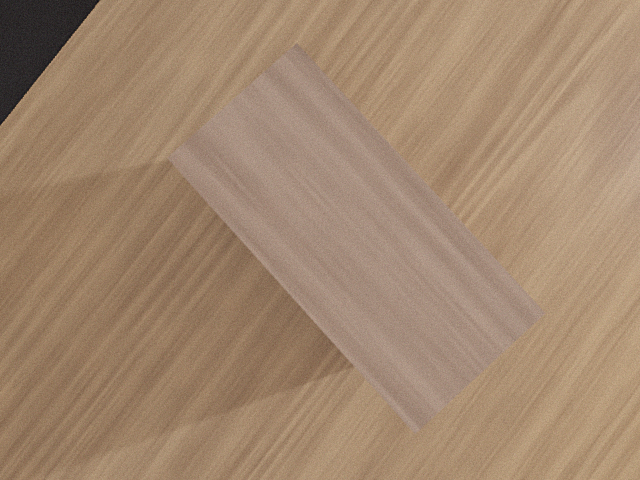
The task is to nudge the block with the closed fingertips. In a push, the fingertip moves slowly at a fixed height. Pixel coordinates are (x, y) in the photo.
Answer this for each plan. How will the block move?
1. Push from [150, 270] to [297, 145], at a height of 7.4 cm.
It slides, and turns clockwise by about 35° (seen from above).
